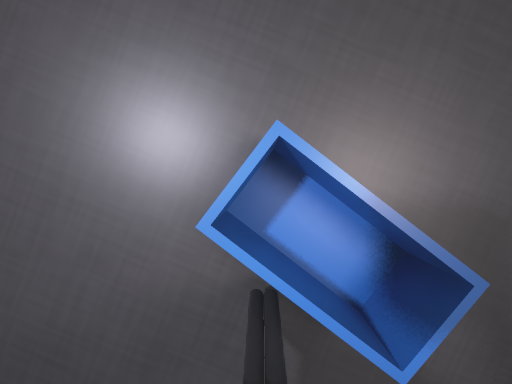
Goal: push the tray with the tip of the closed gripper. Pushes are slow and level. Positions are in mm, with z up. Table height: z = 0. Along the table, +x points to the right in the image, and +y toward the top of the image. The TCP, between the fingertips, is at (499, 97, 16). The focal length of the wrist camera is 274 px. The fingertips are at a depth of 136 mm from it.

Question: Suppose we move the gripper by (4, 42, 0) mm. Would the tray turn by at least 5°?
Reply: Yes
